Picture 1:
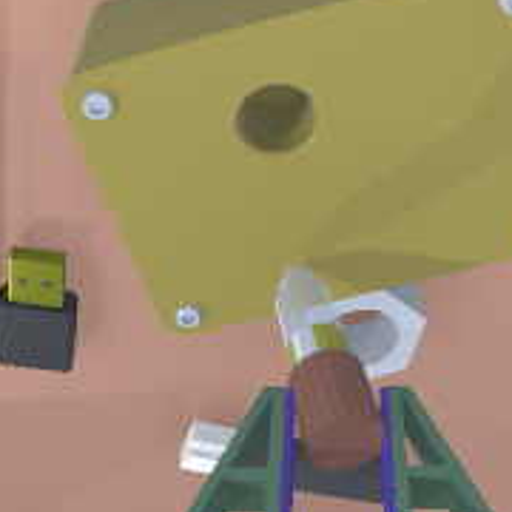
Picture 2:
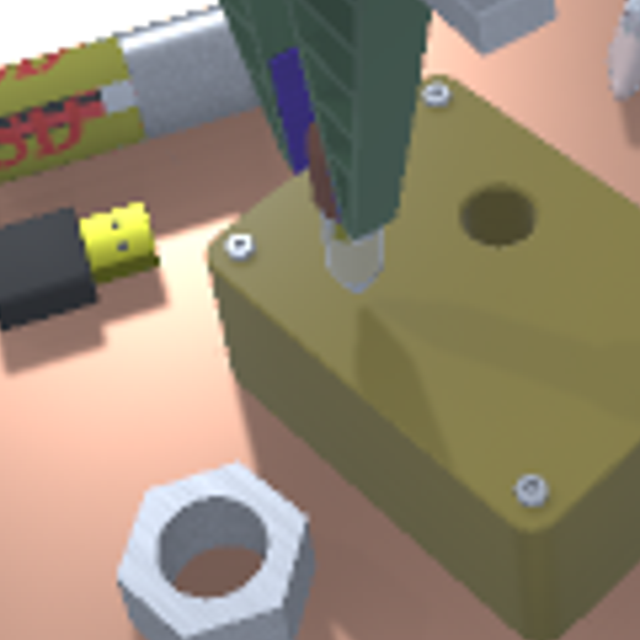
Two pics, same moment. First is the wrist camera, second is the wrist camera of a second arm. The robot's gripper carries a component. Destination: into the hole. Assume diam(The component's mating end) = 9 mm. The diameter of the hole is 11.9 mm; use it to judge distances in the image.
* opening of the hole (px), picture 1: (278, 121)
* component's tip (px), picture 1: (293, 268)
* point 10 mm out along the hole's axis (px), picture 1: (282, 155)
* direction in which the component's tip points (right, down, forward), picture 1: [-0.20, -0.60, 0.77]
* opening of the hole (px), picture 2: (499, 214)
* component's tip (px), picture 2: (357, 287)
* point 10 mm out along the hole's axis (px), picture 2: (495, 172)
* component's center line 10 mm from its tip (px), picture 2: (354, 251)
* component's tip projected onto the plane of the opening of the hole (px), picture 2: (359, 297)
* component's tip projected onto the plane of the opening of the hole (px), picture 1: (292, 259)
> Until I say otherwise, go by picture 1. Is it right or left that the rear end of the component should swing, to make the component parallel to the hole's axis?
left
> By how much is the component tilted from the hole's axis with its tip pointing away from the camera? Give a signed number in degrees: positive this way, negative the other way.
-0.6
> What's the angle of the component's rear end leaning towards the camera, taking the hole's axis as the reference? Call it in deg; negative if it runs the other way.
-0.6
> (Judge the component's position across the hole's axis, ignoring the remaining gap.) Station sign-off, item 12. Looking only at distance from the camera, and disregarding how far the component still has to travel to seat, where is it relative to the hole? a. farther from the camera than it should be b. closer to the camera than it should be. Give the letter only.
a
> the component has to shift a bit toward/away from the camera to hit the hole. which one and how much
toward, 26.8 mm
